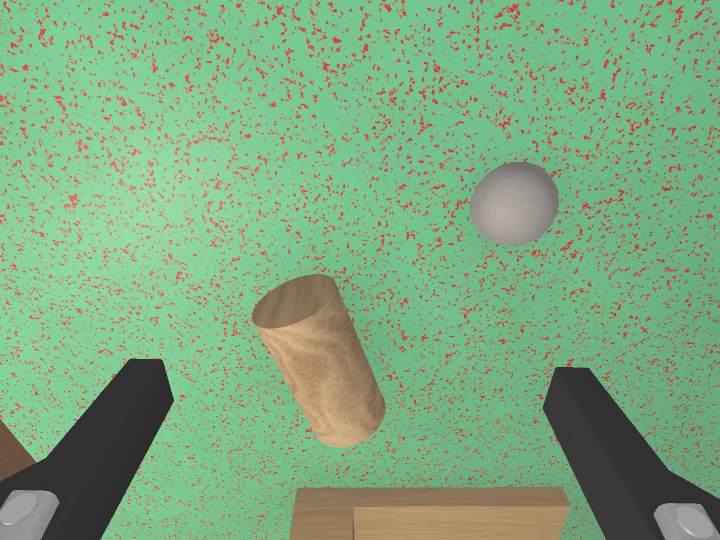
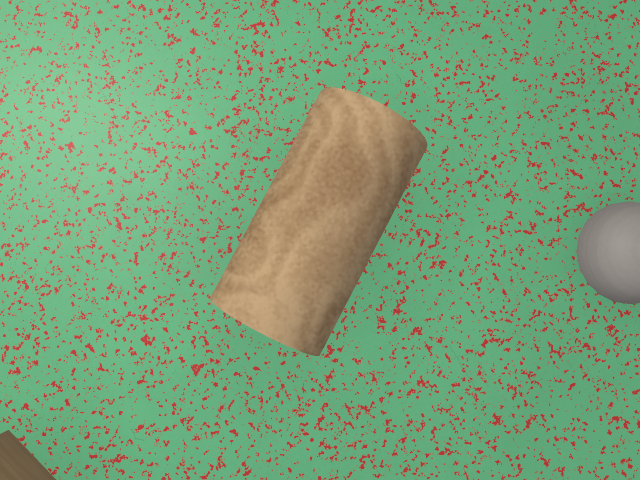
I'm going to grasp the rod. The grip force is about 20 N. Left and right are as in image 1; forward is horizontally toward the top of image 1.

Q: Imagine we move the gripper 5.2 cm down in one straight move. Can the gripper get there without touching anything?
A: Yes

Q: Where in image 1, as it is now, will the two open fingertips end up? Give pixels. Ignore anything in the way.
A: (230, 272) and (490, 277)

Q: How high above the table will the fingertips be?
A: 4.1 cm

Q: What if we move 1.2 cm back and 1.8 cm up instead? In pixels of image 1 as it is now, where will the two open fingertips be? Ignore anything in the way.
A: (145, 484) and (569, 493)

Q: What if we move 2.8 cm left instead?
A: (52, 380) and (430, 387)

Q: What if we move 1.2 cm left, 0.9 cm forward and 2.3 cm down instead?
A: (151, 298) and (479, 304)

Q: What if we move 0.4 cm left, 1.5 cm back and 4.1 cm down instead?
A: (214, 328) and (479, 333)
